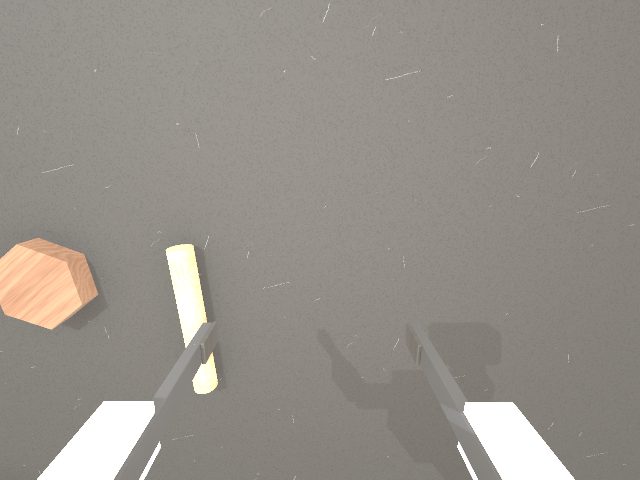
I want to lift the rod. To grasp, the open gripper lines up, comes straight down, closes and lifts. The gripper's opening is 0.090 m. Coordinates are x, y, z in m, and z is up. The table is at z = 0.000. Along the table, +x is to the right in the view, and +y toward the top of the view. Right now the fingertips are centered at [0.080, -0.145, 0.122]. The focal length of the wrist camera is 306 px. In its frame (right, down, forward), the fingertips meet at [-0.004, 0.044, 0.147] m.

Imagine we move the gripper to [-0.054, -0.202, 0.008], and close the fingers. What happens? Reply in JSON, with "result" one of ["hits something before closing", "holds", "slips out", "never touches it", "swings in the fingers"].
{"result": "holds"}

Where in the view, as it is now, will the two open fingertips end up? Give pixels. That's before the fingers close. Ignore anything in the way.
[110, 318] and [213, 318]

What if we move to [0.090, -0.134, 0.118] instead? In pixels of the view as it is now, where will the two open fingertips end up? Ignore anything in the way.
[239, 306] and [425, 308]

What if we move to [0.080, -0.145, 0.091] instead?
[234, 300] and [389, 302]

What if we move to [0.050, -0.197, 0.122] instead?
[169, 419] and [341, 419]
